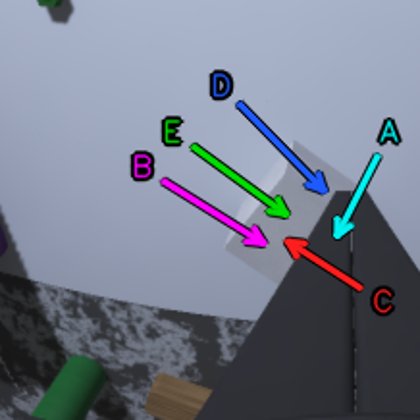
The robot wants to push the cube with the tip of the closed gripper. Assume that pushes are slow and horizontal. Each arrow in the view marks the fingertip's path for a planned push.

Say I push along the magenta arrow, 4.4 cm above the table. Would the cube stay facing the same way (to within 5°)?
No.

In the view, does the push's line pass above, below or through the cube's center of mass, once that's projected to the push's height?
Below it

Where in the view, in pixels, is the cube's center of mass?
(300, 219)

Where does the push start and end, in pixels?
From (164, 181) to (263, 243)
